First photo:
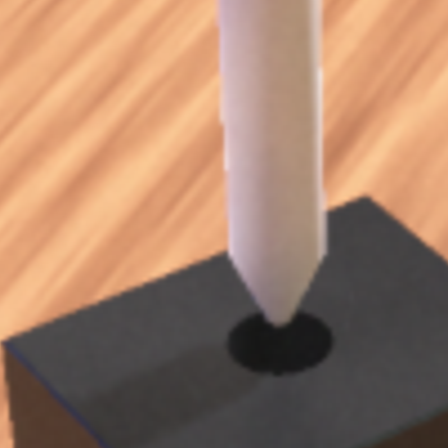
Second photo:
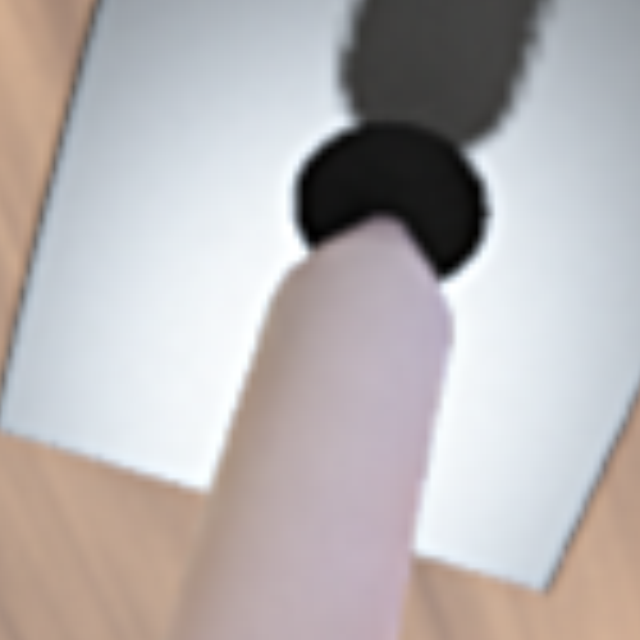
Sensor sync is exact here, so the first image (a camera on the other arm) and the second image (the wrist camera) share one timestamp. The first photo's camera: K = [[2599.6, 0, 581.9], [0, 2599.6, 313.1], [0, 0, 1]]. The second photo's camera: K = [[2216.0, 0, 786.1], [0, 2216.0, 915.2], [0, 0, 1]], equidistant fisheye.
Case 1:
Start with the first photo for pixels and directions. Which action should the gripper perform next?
It's lined up and straight, so push it straight in.
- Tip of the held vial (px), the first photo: (279, 317)
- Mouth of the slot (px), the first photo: (280, 341)
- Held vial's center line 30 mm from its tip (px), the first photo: (271, 71)
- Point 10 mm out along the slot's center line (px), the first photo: (277, 264)
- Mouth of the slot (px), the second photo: (390, 209)
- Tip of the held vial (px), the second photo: (383, 238)
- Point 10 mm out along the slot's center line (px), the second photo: (364, 306)
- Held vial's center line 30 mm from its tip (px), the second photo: (291, 595)
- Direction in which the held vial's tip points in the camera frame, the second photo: [-0.01, -0.74, 0.67]
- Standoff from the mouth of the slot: 3.1 mm
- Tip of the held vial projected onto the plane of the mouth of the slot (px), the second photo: (390, 209)
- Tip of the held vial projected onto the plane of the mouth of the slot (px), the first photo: (280, 341)
